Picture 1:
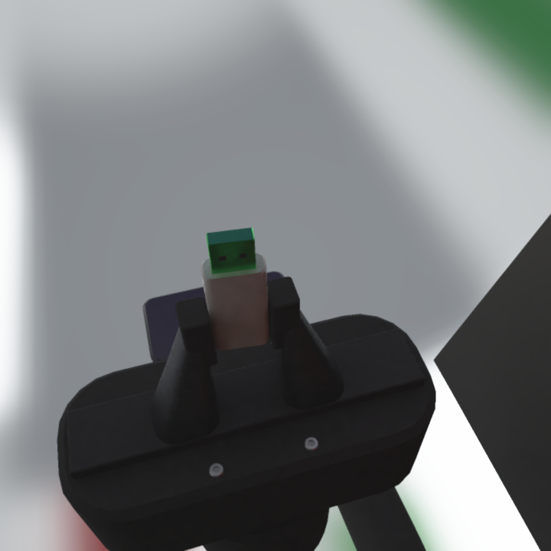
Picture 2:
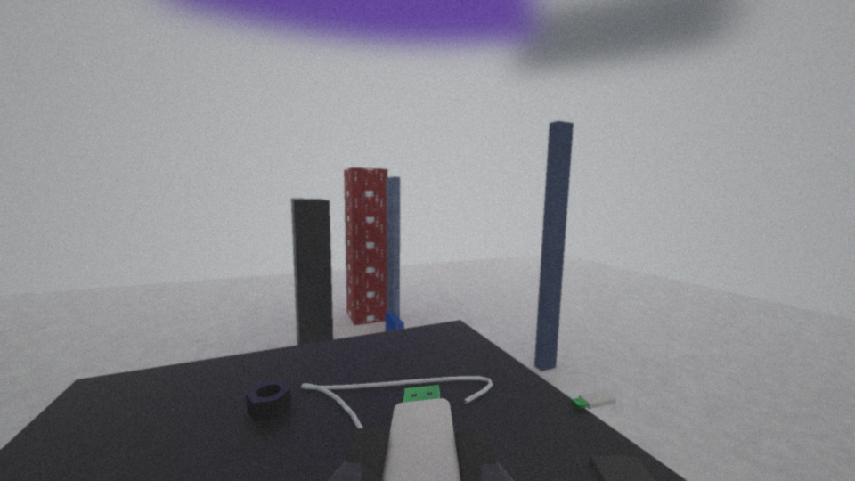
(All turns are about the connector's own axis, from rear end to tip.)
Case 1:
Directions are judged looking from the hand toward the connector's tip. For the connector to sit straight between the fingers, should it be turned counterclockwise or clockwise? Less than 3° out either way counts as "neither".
clockwise

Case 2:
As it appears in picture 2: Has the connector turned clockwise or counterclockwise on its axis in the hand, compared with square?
counterclockwise

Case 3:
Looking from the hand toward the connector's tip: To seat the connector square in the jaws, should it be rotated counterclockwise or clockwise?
clockwise

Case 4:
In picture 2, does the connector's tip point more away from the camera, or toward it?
away

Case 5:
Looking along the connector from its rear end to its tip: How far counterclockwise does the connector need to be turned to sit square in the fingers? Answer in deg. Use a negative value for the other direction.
-7
